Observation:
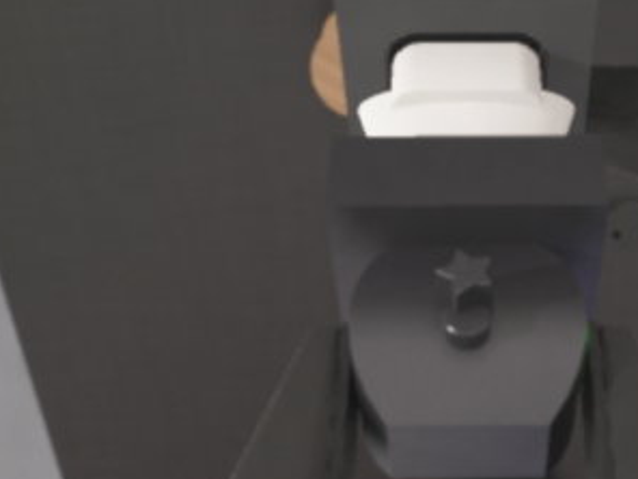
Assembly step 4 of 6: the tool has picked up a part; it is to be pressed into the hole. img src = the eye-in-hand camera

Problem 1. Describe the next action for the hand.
It's lined up and straight, so slide it straight in.

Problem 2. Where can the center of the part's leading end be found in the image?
(466, 78)

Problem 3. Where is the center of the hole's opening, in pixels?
(466, 77)

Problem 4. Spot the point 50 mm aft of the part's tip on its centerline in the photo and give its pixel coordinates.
(467, 422)

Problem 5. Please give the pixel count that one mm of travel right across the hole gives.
8.0

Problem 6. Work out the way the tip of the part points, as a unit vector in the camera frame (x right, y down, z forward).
[0.00, -0.74, 0.67]

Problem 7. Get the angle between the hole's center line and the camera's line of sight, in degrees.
39 degrees

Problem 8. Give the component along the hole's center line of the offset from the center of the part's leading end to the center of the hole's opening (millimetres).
0.1 mm

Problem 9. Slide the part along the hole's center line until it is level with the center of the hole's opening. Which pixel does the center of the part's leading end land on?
(466, 77)
